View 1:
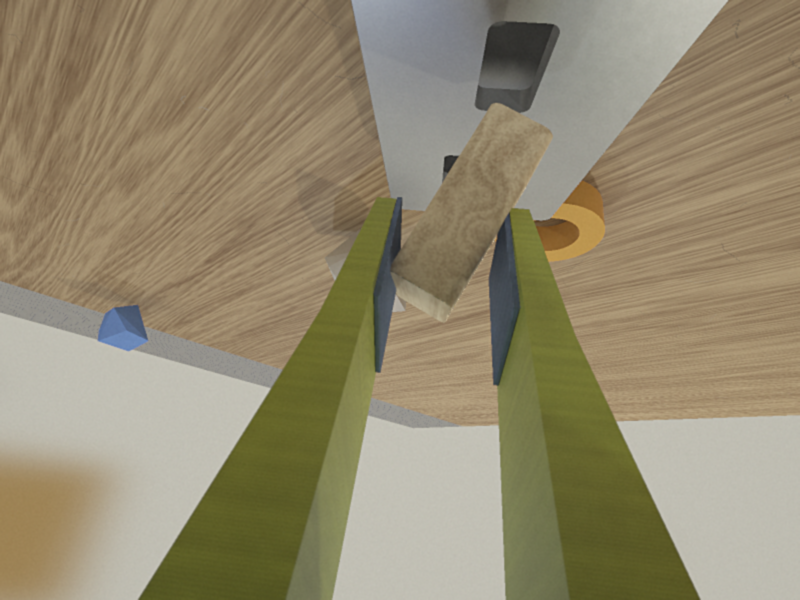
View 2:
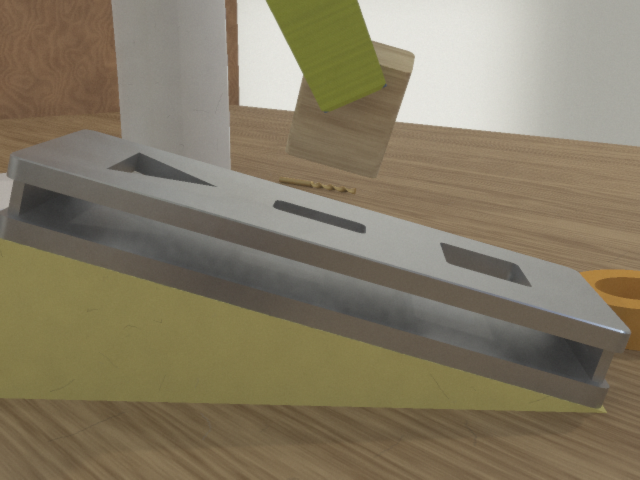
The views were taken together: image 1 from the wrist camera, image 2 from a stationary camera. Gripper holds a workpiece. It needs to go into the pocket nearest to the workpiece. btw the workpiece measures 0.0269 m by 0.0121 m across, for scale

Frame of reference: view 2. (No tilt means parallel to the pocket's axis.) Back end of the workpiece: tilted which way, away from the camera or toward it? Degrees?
Toward the camera, 25°

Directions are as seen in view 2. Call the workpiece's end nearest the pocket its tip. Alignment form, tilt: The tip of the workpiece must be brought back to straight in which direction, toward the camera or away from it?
The tip must be brought back 25° toward the camera.

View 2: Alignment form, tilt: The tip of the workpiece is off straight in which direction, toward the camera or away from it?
The tip is off straight by 25° away from the camera.

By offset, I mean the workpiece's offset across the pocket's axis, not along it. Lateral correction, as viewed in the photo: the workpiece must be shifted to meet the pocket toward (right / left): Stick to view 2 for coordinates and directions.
Right

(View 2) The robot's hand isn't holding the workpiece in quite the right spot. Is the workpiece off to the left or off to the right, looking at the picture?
It's off to the left.

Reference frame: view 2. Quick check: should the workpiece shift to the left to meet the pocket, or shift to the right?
It should shift to the right.
